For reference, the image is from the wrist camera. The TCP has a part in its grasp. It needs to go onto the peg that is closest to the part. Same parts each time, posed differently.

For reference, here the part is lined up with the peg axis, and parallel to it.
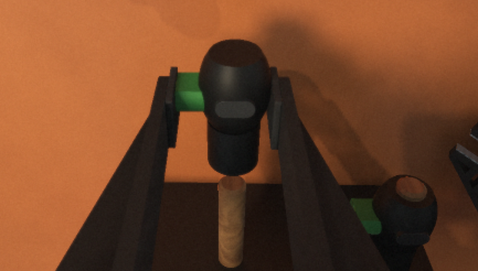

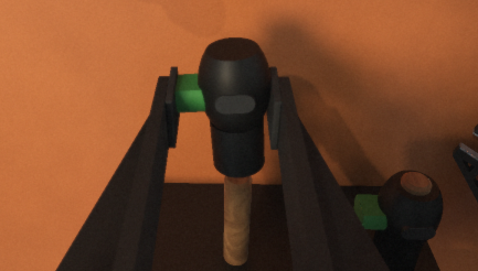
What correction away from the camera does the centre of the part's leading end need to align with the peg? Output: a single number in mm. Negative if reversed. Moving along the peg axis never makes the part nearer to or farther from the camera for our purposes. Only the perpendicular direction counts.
3.9
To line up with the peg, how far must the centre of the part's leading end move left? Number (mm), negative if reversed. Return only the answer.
0.1
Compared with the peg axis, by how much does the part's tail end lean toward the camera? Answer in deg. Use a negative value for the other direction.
-2
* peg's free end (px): (238, 176)
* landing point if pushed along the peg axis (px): (238, 185)

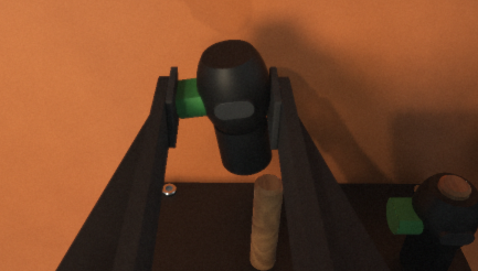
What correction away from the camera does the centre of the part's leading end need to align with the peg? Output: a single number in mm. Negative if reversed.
-2.9
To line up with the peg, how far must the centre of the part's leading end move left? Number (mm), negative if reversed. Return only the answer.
-7.5
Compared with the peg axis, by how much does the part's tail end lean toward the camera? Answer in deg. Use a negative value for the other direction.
2
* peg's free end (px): (269, 182)
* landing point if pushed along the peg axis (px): (246, 173)

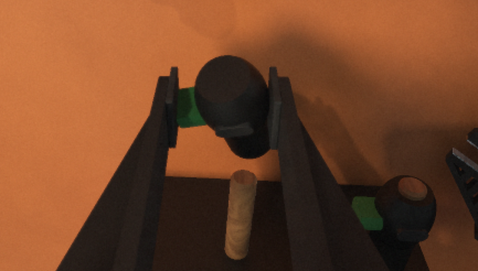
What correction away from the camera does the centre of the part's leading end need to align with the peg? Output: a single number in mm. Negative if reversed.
-3.4
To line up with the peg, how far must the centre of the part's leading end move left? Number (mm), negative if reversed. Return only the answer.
0.8
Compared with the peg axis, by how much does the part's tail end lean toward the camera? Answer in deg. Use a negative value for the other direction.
27
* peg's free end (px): (244, 177)
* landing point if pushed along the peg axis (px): (247, 170)

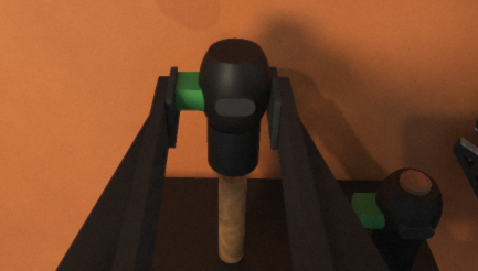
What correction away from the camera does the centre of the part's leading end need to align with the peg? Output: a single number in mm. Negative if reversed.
0.0
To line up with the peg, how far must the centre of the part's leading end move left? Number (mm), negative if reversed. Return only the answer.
-0.1
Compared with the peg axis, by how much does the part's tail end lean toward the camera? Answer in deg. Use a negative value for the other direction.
-2
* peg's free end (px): (232, 175)
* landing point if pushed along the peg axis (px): (232, 175)
